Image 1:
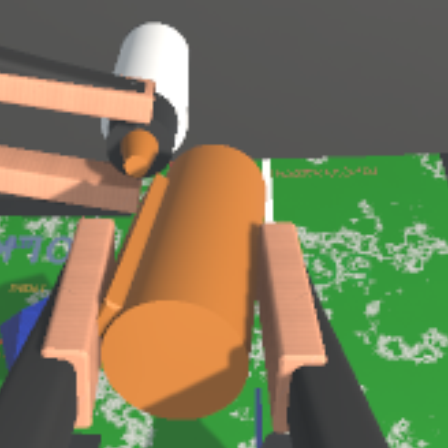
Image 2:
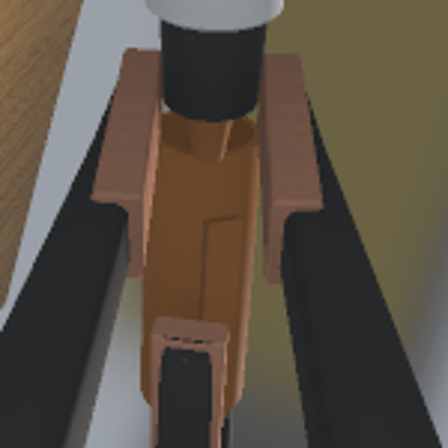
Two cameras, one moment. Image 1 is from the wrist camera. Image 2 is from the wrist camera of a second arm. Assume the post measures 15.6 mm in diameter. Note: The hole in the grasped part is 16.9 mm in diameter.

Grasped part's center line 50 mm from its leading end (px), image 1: (181,334)
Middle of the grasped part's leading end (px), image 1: (214,191)
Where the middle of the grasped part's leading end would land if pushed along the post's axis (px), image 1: (214,181)
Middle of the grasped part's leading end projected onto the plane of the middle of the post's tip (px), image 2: (205,104)
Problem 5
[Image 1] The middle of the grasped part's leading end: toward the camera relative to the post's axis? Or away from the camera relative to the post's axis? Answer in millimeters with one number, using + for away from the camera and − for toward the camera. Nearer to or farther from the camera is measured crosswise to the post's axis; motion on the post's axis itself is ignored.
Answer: 2
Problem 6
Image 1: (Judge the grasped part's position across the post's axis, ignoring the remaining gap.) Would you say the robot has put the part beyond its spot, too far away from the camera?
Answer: Yes
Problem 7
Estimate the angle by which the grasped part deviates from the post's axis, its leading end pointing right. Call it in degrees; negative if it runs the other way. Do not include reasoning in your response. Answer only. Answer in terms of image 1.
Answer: 7
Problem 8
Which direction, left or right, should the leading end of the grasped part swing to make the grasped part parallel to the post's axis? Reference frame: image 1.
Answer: Left
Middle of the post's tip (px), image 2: (208,154)
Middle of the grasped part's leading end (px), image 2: (204,130)
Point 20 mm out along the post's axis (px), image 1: (129,210)
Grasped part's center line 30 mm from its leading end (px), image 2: (197,276)
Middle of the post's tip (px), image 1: (136,166)
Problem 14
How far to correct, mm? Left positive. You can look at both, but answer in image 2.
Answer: -1 mm
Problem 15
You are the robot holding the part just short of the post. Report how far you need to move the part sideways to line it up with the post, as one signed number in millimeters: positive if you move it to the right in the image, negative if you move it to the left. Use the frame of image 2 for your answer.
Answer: +1 mm
